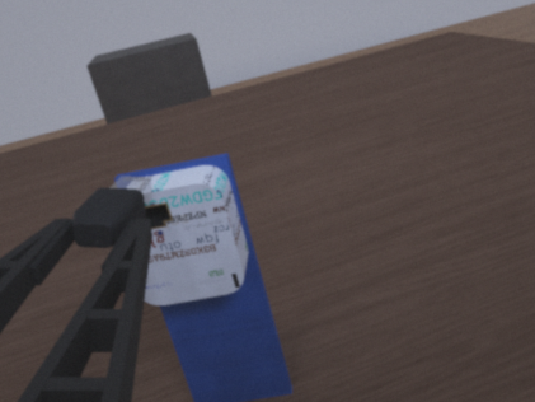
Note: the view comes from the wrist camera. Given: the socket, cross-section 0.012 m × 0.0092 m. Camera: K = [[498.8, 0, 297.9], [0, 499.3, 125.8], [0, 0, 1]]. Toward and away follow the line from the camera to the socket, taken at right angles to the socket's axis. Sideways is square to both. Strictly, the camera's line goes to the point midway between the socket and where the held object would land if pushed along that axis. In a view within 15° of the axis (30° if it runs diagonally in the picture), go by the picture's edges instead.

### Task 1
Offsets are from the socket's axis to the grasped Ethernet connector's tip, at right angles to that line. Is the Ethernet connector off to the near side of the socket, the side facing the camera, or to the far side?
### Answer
near

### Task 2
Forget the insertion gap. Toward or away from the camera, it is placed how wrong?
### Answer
Too much toward the camera

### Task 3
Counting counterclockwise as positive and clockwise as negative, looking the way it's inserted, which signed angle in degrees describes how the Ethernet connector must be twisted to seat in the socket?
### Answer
12°

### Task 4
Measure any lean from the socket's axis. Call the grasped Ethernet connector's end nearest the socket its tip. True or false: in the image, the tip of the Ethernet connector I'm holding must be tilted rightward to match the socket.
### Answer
False

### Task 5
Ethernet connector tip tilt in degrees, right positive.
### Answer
3

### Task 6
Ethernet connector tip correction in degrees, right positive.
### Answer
-3

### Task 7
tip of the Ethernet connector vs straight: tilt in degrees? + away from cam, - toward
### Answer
-3°

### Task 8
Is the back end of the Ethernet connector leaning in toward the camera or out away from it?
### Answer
away

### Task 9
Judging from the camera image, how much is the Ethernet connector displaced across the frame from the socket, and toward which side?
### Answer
11.7 mm toward the left
